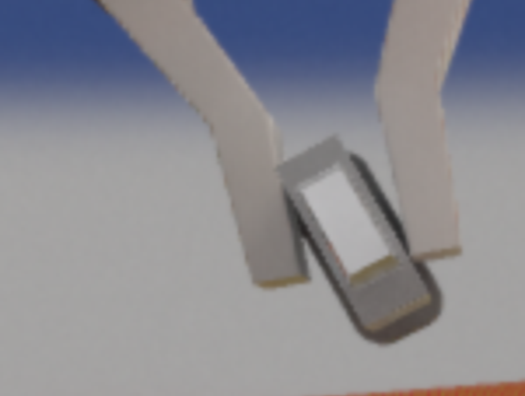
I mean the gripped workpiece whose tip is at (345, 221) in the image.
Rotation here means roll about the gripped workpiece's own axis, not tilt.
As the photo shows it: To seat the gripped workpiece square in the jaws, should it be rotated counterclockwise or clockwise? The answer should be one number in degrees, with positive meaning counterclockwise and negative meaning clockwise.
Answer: -18
